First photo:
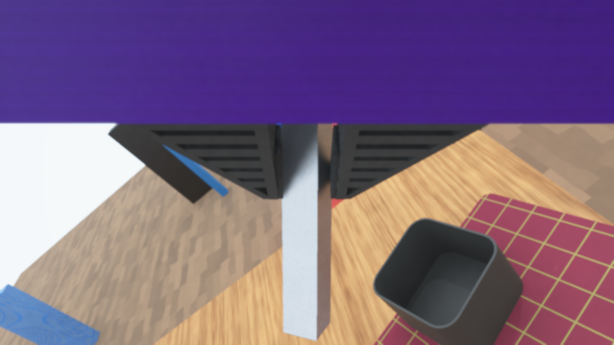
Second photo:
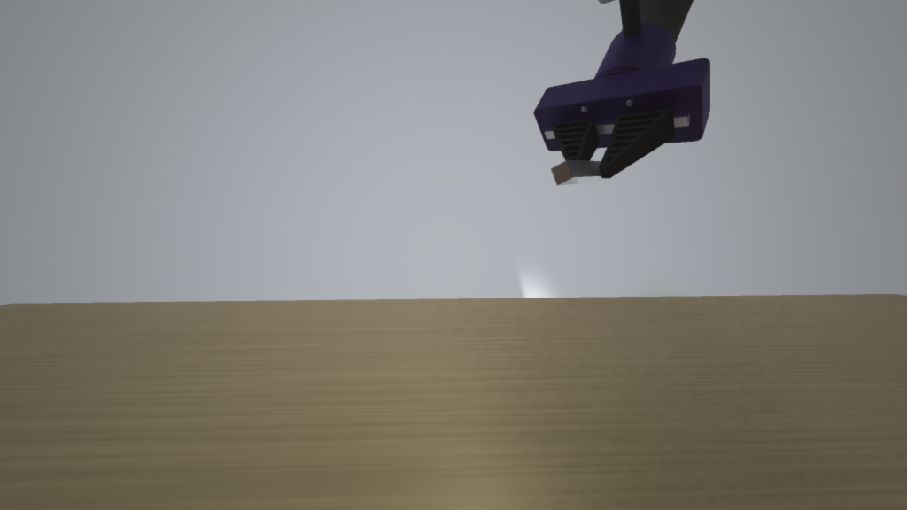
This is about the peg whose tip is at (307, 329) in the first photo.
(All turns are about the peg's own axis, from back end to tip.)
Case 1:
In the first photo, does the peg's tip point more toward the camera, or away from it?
away

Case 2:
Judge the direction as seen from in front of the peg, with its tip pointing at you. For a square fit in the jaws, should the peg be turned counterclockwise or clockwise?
clockwise
